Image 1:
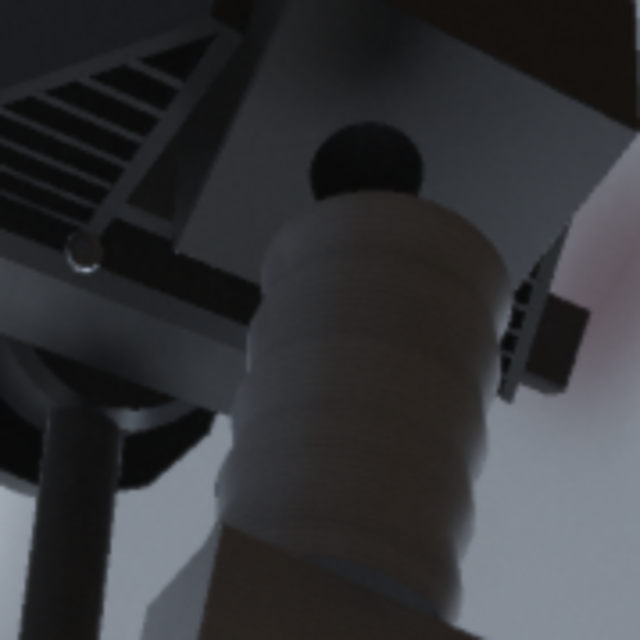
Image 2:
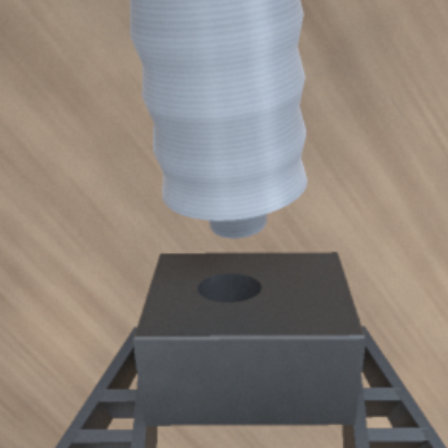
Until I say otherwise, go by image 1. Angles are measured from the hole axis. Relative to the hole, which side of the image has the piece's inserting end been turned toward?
Right
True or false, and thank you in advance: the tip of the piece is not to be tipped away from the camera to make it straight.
False
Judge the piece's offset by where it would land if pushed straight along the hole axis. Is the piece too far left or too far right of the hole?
right
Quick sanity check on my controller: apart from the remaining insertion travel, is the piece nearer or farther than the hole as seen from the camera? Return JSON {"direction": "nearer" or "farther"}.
{"direction": "nearer"}
